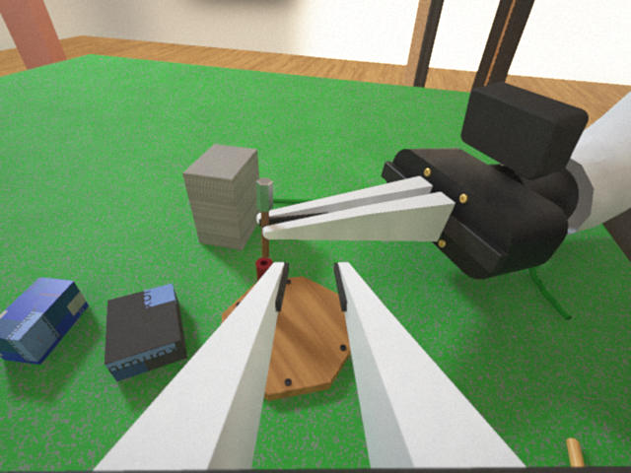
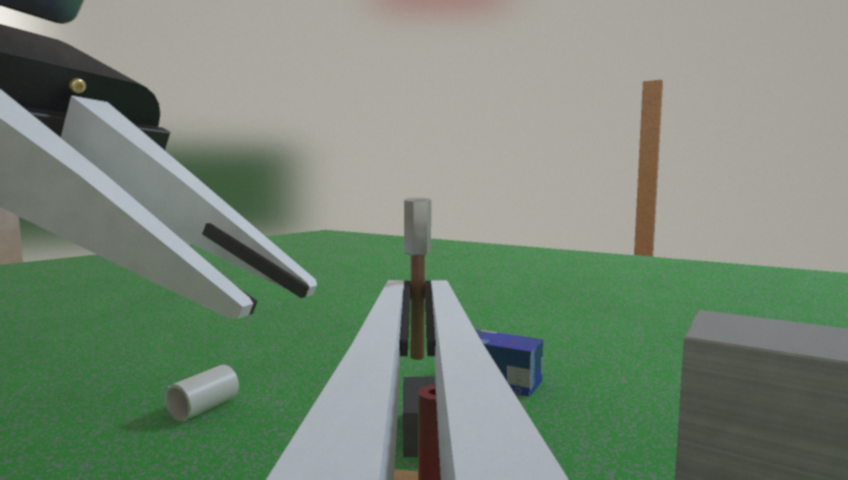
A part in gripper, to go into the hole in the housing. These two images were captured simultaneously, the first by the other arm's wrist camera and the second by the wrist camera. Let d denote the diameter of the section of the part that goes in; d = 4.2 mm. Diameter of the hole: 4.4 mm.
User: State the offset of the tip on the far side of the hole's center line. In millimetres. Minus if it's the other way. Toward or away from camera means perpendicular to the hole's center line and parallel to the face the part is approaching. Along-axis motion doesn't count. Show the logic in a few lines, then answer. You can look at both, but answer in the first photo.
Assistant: The first photo: tip at x=265, y=255, hole at x=264, y=263
The second photo: tip at x=417, y=357, hole at x=435, y=391
Let g be the gap along the axis, d the offset away from the first photo's camera, and s the offset to the right in the first photo
s ≈ 1.1 mm
In the first photo it looks 4.1 mm out along the axis: 0.72 g + 0.69 d = 4.1
In the second photo it looks -5.3 mm across the axis (right is positive): 0.98 d - 0.18 s = -5.3
Solving: g = 10.7 mm, d = -5.2 mm
=> -5.2
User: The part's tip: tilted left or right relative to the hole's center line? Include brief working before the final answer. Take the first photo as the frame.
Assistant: Tip at x=265, y=255
30 mm back along its center line: x=265, y=210
If it were straight, that would be at x=261, y=210
The difference has a component of 3.1 px right
At about 2.03 px/mm, that's 3.1 / 2.03 = 1.5 mm
Its back end leans asin(1.5 / 30) = 3° that way, so its tip points left
=> Left
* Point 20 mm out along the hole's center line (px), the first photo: x=261, y=236
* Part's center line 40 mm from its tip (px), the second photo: x=417, y=222
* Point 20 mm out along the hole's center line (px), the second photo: x=435, y=326
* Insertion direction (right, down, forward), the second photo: [0.00, 0.99, 0.12]
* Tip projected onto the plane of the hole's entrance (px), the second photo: x=417, y=391
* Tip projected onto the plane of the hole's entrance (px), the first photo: x=266, y=269
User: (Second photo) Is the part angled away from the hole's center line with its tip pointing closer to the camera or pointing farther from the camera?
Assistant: Farther
